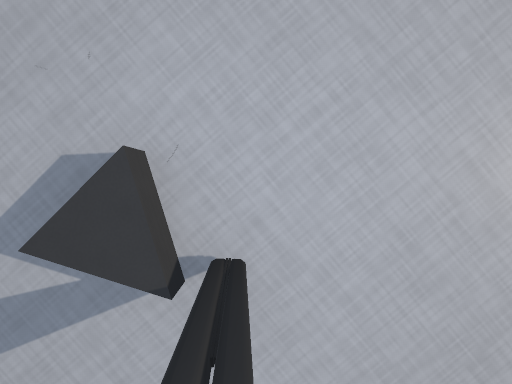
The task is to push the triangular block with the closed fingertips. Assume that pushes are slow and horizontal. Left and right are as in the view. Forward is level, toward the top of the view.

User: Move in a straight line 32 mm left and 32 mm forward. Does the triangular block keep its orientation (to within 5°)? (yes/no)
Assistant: no

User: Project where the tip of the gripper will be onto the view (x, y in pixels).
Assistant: [141, 177]
